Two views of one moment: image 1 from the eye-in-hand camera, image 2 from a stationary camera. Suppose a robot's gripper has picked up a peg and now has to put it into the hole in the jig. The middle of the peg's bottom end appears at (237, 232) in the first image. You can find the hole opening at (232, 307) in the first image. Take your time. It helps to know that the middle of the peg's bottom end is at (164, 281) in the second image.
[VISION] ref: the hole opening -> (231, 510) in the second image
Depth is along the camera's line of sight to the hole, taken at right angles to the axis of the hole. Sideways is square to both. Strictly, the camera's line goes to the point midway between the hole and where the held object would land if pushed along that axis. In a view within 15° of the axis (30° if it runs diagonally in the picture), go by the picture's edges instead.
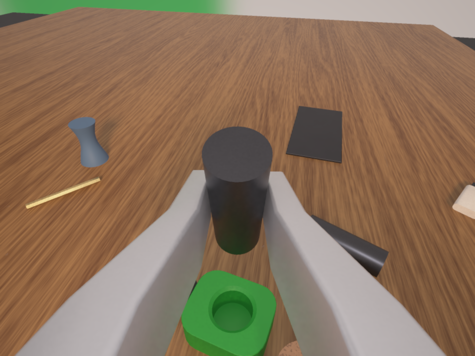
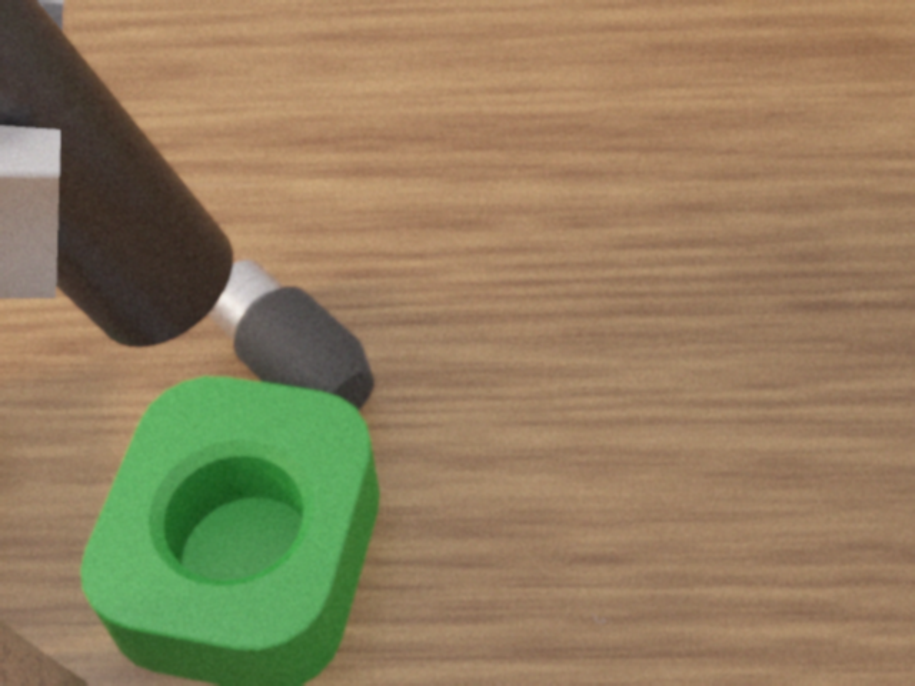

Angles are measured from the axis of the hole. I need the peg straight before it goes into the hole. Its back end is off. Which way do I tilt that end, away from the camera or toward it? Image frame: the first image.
Away from the camera.
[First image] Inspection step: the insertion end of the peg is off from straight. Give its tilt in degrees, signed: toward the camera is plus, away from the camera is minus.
-18°
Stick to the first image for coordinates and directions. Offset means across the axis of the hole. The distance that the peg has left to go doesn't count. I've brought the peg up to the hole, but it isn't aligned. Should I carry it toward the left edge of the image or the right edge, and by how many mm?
The left edge, 1.8 mm
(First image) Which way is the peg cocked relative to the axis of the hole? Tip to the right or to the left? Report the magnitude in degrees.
right, 1 degree
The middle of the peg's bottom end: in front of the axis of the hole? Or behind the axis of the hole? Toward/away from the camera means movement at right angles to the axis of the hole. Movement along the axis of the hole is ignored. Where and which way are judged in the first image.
behind
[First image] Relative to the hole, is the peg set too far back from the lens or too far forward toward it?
Too far back from the lens, 2.6 mm.
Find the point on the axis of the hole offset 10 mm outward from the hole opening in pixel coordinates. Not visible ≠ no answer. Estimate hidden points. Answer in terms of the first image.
(232, 298)
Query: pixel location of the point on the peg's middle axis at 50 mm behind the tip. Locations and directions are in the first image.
(237, 166)
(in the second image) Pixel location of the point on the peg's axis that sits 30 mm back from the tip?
(21, 125)
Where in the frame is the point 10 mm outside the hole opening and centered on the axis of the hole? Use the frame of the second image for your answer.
(220, 479)
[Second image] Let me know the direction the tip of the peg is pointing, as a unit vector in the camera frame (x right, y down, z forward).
[0.34, 0.52, 0.78]
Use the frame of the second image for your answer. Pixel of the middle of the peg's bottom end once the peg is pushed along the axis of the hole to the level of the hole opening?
(247, 517)
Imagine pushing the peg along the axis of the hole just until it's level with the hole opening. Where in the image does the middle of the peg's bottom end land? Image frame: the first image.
(235, 303)
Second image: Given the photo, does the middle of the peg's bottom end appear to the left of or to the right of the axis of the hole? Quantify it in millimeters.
right, 2.1 mm
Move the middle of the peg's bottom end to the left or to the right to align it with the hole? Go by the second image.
left
